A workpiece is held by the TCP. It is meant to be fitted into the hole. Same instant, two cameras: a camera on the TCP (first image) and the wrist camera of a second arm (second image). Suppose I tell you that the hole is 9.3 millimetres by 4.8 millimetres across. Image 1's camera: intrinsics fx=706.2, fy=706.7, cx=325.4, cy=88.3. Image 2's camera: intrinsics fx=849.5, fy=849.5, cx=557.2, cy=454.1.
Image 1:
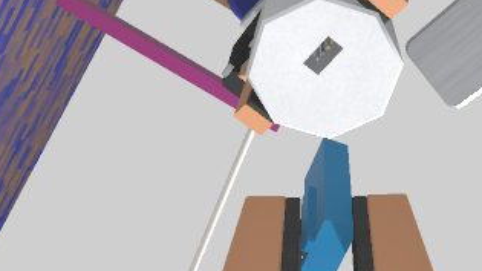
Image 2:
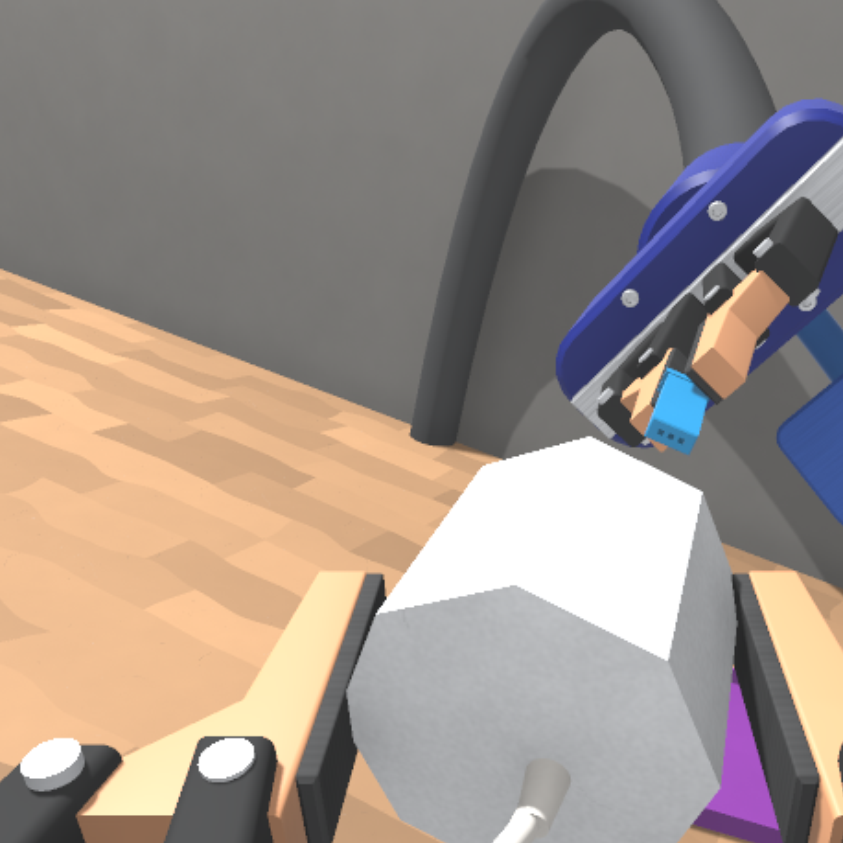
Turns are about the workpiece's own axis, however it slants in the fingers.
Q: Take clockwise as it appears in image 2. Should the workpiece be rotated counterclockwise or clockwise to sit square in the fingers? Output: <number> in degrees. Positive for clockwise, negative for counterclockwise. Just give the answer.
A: 22
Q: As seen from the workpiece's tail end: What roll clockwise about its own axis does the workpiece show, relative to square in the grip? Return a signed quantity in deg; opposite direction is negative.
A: 22
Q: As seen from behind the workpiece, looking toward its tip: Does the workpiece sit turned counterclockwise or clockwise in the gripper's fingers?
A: Clockwise
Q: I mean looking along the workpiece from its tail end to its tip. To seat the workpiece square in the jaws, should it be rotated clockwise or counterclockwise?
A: Counterclockwise
